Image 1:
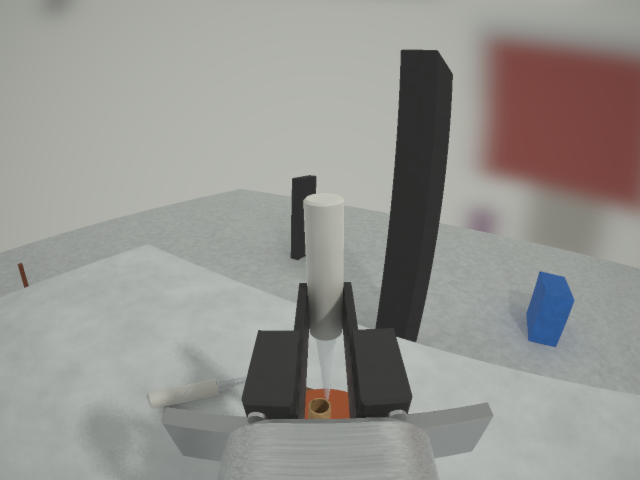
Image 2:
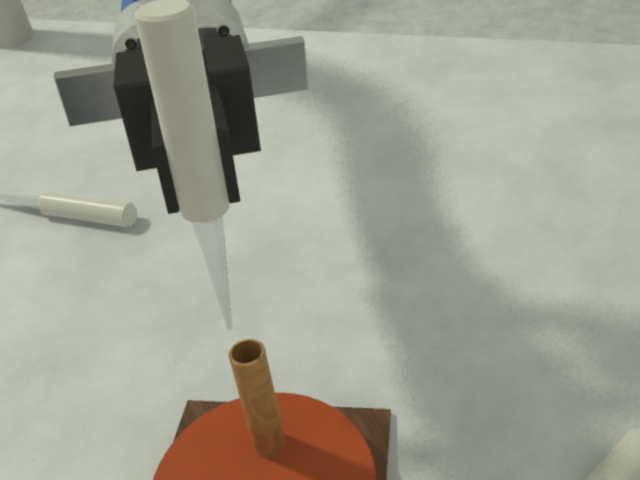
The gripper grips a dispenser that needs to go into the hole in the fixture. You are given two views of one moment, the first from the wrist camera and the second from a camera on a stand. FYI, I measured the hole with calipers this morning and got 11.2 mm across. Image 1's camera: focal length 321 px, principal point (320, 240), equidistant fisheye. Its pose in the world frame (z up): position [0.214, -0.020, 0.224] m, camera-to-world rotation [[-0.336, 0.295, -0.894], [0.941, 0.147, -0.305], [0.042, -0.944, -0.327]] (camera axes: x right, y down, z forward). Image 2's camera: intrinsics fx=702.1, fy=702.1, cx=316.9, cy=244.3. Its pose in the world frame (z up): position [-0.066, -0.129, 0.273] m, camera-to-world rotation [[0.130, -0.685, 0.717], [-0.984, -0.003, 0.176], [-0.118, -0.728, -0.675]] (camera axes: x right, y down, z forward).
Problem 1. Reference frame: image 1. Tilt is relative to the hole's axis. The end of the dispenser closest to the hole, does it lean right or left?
It leans right.
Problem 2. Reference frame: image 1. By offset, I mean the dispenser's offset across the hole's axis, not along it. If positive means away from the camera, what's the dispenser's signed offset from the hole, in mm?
-2 mm
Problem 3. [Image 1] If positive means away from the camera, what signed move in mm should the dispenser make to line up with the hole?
+2 mm
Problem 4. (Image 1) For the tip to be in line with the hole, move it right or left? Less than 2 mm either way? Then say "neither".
left
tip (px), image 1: (326, 398)
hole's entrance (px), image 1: (319, 405)
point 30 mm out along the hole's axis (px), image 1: (320, 373)
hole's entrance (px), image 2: (246, 351)
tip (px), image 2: (229, 327)
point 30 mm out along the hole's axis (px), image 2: (231, 291)
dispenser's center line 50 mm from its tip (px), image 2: (206, 213)
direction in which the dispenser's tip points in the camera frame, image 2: [0.07, 0.79, 0.61]
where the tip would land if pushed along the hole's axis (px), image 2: (235, 349)
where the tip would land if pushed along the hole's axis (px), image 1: (326, 409)
